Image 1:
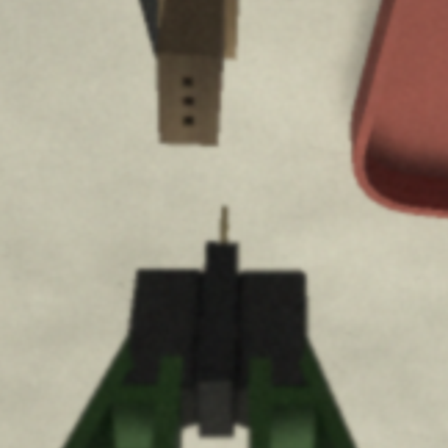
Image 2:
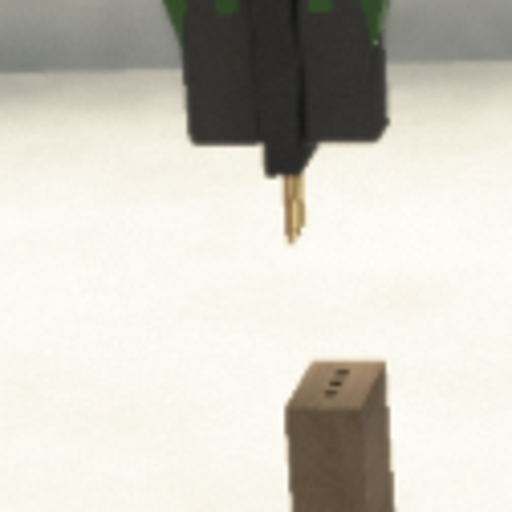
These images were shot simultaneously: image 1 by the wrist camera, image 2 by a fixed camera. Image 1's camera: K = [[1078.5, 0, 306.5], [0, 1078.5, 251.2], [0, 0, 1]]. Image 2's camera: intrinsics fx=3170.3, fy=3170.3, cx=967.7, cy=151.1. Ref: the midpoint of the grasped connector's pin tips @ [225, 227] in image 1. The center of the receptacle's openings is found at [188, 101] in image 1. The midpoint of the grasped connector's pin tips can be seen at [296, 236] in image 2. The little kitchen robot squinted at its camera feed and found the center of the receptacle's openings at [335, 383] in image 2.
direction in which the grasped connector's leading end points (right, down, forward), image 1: [-0.02, -0.68, 0.74]
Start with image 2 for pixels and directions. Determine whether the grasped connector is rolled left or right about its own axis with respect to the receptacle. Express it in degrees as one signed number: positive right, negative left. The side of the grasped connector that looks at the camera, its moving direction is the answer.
2
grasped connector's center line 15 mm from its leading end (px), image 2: [288, 117]
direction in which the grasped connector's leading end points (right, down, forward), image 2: [0.00, 0.96, 0.29]
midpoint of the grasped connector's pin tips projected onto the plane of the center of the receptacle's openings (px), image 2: [304, 349]
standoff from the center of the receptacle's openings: 15 mm
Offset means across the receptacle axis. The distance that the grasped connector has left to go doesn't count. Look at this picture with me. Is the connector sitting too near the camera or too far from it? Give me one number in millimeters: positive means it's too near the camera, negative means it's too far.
-13 mm
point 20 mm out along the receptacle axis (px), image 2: [325, 224]
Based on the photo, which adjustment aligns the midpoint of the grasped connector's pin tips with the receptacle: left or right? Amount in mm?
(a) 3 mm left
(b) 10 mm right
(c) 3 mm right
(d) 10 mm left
c
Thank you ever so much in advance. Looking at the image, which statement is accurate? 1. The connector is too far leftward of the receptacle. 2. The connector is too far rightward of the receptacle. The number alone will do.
1
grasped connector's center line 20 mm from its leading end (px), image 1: [219, 327]
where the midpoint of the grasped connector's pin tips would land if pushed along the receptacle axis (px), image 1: [228, 165]
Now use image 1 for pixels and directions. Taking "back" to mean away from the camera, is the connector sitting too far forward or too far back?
too far back
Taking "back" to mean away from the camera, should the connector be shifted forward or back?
forward
